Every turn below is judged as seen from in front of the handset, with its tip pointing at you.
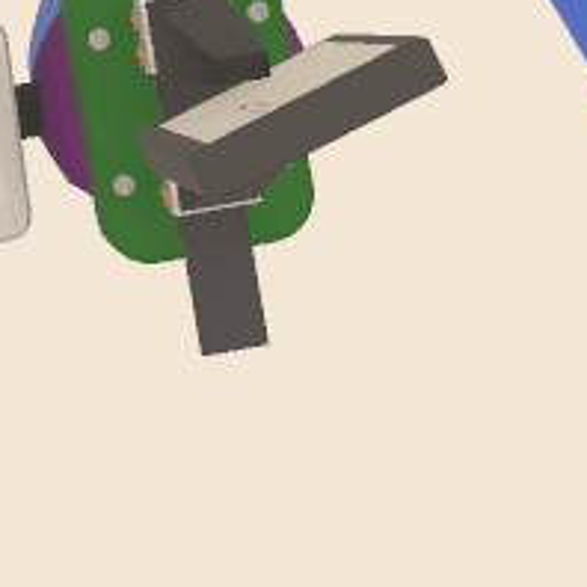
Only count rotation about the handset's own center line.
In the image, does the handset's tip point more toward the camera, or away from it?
Toward
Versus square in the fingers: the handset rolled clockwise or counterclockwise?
Counterclockwise
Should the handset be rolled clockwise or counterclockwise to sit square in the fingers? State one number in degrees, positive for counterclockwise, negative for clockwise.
-17
